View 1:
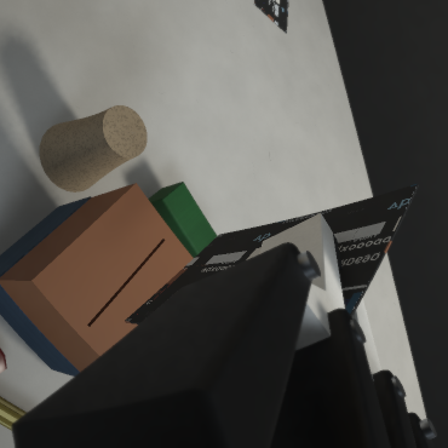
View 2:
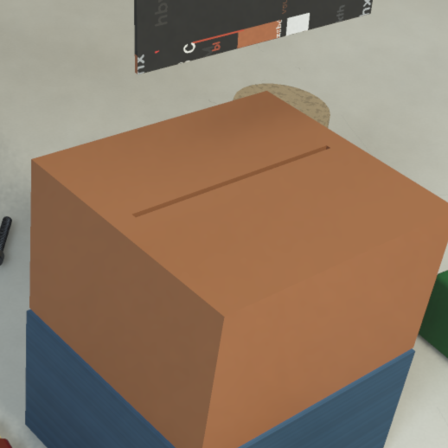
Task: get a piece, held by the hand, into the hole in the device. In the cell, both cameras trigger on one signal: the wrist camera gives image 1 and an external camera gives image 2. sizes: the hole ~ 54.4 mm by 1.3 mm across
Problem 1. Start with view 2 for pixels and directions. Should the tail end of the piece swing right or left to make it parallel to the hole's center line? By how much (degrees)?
5° right

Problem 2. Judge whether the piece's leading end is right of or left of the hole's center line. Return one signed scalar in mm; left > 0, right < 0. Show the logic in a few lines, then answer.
Tip at [260, 41], hole at [238, 178]
Gap along the axis ≈ 29.9 mm
Pushed straight in, it lands at [238, 178]
Its miss has a component of 0.2 px left
Scale that way ≈ 4.86 px/mm
Offset = 0.2 / 4.86 = 0.0 mm
Answer: 0.0

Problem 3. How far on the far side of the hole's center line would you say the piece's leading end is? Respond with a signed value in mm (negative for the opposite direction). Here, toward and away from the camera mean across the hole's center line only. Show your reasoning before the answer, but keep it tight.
View 2: tip at [260, 41], hole at [238, 178]
View 1: tip at [176, 275], hole at [128, 280]
Let g be the gap along the axis, d the offset away from view 2's camera, and s the offset to the right in view 2
s ≈ 0.0 mm
In view 2 it looks 25.7 mm out along the axis: 0.86 g + 0.51 d = 25.7
In view 1 it looks -0.1 mm across the axis (down is positive): -0.99 d + 0.16 s = -0.1
Solving: g = 29.8 mm, d = 0.1 mm
Answer: 0.1

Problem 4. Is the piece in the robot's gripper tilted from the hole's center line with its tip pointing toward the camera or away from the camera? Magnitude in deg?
2° away

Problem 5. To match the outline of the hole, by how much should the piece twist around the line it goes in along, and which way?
Anticlockwise, 7°.
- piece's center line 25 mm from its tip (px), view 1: [221, 271]
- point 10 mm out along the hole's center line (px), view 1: [143, 279]
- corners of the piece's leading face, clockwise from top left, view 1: [126, 318], [216, 236], [218, 238], [128, 320]
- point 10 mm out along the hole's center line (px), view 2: [245, 135]
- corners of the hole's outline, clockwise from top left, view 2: [136, 212], [323, 146], [327, 149], [140, 215]
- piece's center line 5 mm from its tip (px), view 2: [262, 16]
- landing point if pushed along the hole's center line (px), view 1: [128, 279]
